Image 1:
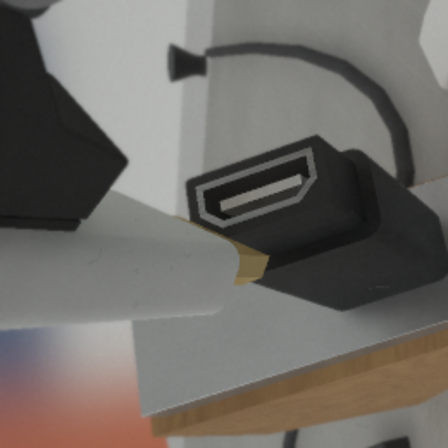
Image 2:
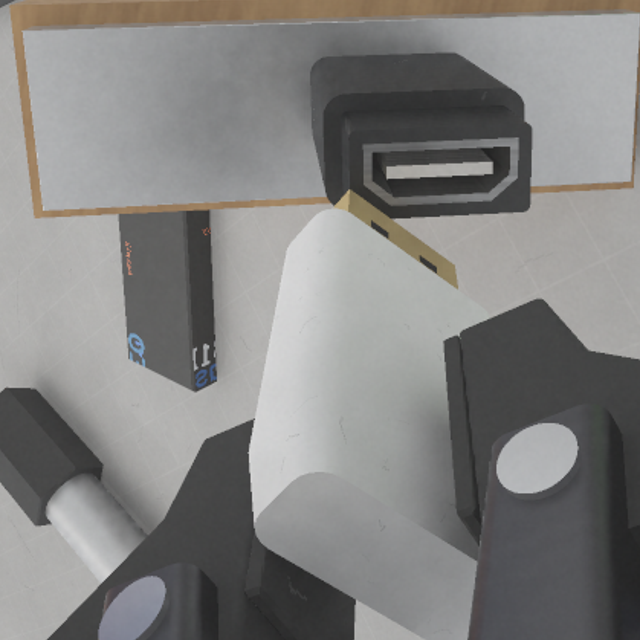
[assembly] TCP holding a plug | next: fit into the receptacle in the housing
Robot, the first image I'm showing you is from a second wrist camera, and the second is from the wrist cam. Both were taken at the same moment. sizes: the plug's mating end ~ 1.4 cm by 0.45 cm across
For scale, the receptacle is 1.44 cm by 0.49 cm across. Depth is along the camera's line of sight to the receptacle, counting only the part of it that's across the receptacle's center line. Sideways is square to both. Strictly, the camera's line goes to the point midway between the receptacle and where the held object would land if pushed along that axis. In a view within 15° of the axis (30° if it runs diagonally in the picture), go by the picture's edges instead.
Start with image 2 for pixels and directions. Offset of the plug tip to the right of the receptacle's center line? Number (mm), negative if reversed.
-8.1
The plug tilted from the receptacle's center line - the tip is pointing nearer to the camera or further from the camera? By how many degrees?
6 degrees nearer
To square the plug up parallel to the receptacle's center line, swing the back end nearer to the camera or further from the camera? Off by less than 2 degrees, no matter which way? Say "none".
Nearer
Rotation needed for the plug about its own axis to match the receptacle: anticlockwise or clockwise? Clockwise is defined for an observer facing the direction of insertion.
Anticlockwise
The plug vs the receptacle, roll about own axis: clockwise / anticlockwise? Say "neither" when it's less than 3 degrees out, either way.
Clockwise
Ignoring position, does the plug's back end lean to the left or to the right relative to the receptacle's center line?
Left
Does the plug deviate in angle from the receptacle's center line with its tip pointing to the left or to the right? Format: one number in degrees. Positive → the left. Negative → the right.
-11
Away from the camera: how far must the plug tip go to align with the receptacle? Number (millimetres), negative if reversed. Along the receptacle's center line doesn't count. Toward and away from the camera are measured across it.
-3.6
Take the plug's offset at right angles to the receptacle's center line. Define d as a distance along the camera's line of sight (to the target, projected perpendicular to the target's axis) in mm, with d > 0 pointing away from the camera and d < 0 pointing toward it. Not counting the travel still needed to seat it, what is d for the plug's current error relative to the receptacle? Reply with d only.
3.6
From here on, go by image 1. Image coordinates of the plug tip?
(218, 253)
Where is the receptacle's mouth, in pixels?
(257, 190)
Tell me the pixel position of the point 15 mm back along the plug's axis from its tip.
(116, 248)
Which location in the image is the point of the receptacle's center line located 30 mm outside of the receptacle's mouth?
(58, 83)
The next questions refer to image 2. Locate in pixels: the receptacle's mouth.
(441, 172)
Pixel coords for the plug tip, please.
(389, 241)
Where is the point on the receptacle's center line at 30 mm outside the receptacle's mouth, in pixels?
(518, 280)
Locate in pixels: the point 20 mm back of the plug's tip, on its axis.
(391, 358)
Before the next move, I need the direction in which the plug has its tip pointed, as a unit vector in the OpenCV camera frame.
[0.01, -0.41, 0.91]
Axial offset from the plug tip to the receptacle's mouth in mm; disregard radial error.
1.1 mm
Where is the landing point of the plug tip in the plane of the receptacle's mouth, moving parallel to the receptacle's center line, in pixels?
(388, 238)
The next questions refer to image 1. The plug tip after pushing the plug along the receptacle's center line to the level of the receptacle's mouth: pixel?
(223, 255)
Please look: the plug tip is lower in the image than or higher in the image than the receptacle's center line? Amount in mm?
8.9 mm lower
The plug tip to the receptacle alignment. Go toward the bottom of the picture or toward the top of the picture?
Up
